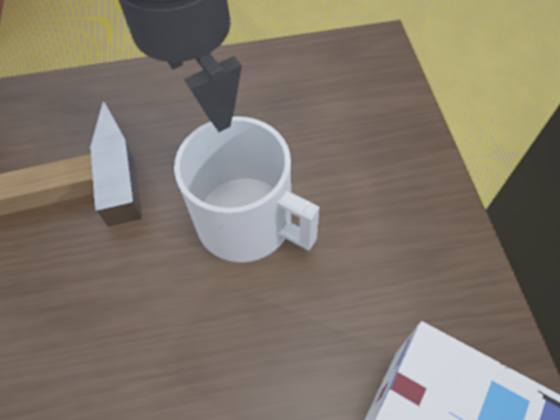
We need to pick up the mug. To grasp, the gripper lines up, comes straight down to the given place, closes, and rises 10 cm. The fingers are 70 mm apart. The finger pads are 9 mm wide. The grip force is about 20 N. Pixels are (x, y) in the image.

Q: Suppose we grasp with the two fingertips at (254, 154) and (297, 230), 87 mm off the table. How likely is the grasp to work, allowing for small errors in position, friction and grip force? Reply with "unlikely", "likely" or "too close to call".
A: too close to call
